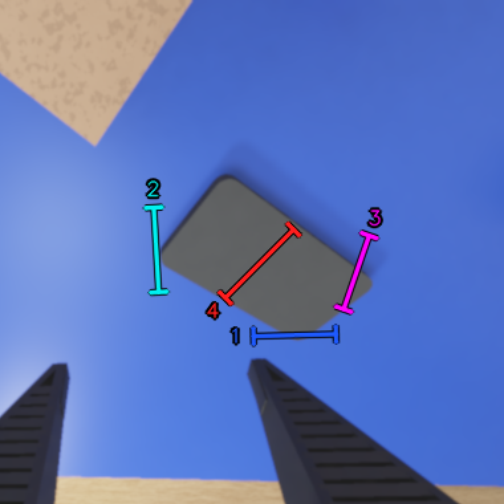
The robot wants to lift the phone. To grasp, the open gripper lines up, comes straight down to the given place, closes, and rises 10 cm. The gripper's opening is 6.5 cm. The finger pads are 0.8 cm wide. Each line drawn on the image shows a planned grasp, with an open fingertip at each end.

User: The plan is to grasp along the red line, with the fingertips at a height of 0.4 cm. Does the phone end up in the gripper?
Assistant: No
